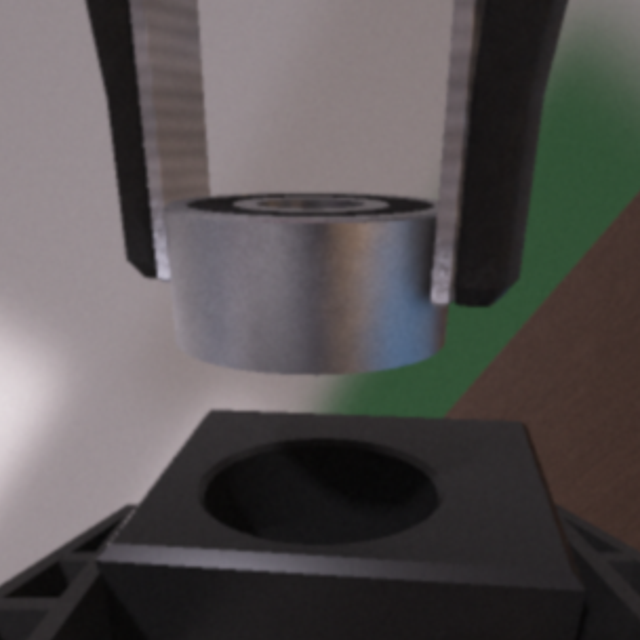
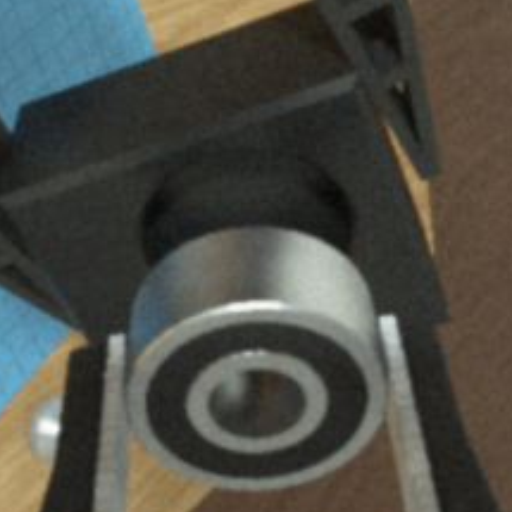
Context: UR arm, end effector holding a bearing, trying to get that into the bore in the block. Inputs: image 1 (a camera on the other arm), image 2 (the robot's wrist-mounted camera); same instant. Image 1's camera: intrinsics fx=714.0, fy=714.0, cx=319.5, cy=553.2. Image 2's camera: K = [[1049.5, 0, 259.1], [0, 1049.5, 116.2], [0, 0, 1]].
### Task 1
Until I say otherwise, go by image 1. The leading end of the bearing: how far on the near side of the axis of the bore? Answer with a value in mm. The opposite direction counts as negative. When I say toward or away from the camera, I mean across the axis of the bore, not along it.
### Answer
2.8

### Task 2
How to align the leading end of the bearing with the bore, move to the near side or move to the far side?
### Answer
far side

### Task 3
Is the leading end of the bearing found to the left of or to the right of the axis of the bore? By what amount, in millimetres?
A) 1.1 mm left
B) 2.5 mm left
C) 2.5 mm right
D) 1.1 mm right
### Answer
A

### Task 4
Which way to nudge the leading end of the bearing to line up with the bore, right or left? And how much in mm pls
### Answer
1.1 mm right
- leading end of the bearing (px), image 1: (311, 335)
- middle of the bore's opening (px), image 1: (321, 483)
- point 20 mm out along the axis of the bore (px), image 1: (320, 333)
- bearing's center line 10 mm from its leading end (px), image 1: (310, 243)
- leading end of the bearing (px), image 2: (252, 322)
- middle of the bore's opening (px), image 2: (248, 241)
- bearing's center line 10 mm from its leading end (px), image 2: (255, 379)
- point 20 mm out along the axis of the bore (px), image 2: (254, 337)
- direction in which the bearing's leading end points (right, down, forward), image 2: [-0.04, -0.53, 0.85]
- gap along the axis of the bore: 20.4 mm
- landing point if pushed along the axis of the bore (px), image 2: (246, 225)
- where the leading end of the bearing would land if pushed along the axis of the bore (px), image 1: (312, 492)
